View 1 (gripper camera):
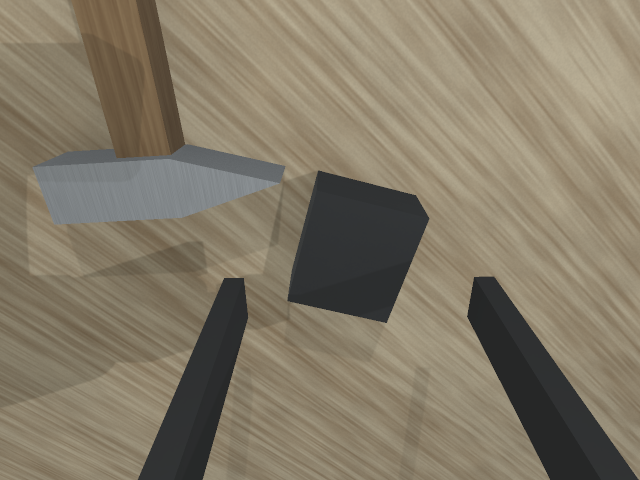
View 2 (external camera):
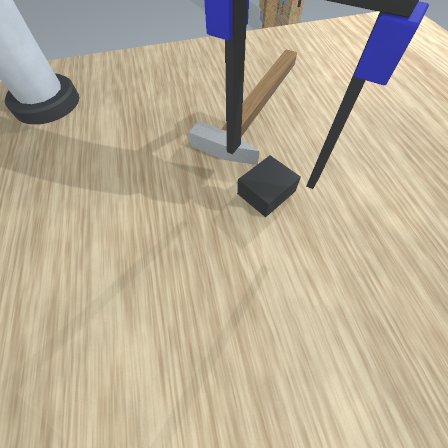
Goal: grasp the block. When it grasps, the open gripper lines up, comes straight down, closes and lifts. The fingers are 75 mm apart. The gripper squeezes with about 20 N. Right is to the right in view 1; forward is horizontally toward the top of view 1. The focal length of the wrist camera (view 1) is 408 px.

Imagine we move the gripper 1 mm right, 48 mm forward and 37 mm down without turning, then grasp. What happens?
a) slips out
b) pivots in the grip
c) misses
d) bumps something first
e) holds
c

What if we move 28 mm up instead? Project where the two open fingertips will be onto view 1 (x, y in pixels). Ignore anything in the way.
[228, 355] and [503, 355]

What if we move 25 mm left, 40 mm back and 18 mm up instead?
[174, 423] and [394, 423]

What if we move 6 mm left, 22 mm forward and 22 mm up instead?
[200, 274] and [486, 273]

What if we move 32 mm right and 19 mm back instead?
[338, 342] and [551, 342]
